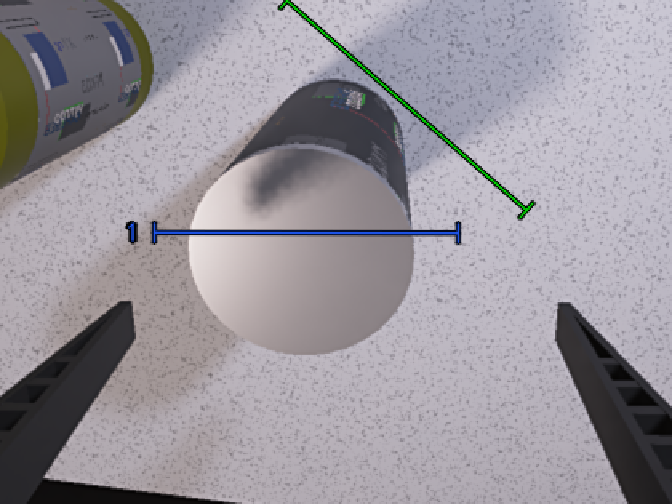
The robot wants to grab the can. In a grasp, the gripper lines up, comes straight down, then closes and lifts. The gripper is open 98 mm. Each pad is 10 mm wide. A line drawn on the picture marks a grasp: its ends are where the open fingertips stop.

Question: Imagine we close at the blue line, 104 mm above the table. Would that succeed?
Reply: Yes
